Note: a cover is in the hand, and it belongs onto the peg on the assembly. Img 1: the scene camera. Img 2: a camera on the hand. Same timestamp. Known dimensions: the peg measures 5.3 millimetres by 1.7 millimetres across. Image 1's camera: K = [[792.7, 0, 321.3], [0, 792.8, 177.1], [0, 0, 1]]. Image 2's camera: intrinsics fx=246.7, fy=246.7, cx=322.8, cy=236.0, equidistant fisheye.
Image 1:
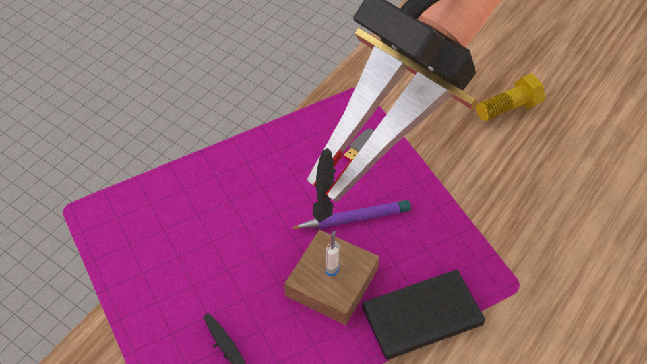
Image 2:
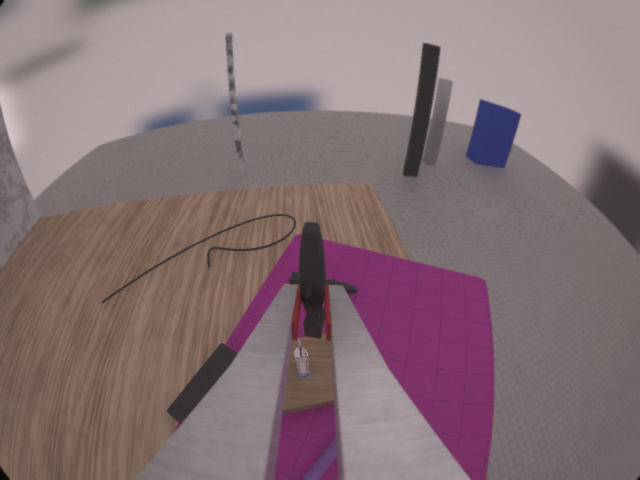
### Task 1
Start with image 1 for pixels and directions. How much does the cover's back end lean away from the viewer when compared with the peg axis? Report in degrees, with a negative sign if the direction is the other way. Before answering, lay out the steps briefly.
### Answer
If it were straight, the cover would be seen about 34° from end-on
It's seen about 35° from end-on
Its back end leans 35 - 34 = 1° away from the viewer, so its leading end points toward the viewer
=> 1

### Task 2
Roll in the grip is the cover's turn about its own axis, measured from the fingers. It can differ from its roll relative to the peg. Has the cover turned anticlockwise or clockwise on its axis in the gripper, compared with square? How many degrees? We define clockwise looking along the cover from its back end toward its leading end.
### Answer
Clockwise, 10 degrees

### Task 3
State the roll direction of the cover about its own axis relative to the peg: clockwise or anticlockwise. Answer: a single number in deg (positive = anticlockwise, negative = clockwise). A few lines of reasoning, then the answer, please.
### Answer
Across its leading end, its midline runs from (315, 219) to (329, 210)
Matched to the peg, that would run from (318, 221) to (326, 209)
So it's rolled about 24° clockwise
=> -24

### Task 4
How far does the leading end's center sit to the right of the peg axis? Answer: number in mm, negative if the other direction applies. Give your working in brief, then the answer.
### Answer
Leading end at (322, 214), peg at (333, 233)
Gap along the axis ≈ 18.6 mm
Pushed straight on, it lands at (322, 228)
Its miss has a component of 10.8 px to the left
Scale that way ≈ 1.25 px/mm
Offset = 10.8 / 1.25 = 8.6 mm
=> -8.6

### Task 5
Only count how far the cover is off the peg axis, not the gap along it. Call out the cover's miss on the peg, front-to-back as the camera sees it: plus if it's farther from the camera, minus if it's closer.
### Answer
+5.2 mm

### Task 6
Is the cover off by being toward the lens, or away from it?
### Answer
Away from the lens, 5.2 mm.

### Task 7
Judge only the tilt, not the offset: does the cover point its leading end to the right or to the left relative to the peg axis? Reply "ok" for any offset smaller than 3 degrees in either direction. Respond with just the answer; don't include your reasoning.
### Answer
ok
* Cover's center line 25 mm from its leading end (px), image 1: (323, 195)
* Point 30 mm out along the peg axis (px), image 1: (333, 212)
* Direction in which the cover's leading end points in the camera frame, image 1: [-0.04, 0.61, 0.79]
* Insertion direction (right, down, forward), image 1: [0.00, 0.60, 0.80]
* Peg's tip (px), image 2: (299, 343)
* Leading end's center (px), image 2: (314, 327)
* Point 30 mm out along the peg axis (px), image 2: (296, 320)
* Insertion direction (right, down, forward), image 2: [-0.02, 0.76, 0.65]
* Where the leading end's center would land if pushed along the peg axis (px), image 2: (315, 340)
